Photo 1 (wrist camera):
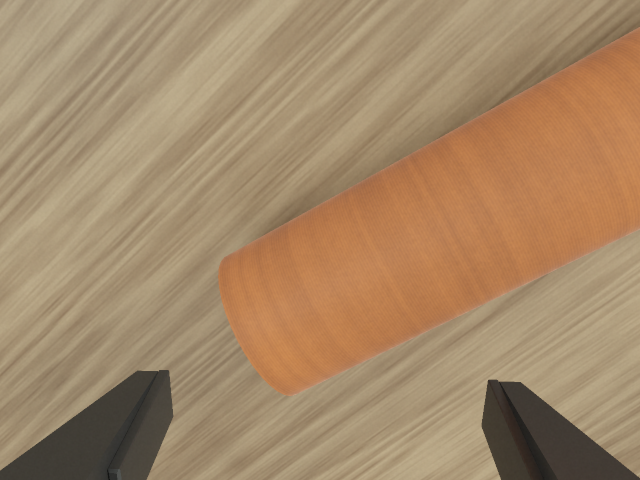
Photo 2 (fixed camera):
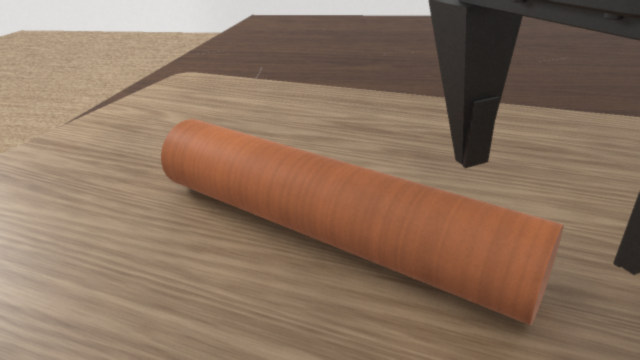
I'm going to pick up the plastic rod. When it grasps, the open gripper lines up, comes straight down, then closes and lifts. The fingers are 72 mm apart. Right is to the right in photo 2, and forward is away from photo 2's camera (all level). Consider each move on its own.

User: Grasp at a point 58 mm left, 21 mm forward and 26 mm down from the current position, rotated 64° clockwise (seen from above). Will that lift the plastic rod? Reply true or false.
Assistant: true

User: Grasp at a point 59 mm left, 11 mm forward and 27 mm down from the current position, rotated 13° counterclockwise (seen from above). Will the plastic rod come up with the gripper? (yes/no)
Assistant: no

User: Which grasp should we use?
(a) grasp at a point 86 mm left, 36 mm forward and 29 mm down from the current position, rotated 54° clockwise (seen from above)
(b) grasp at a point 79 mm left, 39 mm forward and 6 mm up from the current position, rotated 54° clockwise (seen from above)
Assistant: (a)

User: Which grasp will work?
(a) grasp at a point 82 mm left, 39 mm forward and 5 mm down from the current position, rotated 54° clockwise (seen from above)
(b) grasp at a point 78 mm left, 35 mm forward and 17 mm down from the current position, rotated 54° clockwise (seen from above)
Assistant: (b)

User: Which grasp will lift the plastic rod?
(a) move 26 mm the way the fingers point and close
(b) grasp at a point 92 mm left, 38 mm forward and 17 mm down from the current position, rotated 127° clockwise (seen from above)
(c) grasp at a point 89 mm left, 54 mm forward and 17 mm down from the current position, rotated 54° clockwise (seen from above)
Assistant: (c)

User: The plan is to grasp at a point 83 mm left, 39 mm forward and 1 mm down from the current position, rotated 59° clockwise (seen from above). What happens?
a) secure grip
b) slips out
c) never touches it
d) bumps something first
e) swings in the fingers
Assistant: b

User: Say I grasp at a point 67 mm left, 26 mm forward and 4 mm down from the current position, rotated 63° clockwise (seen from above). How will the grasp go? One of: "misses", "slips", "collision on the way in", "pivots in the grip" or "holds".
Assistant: slips
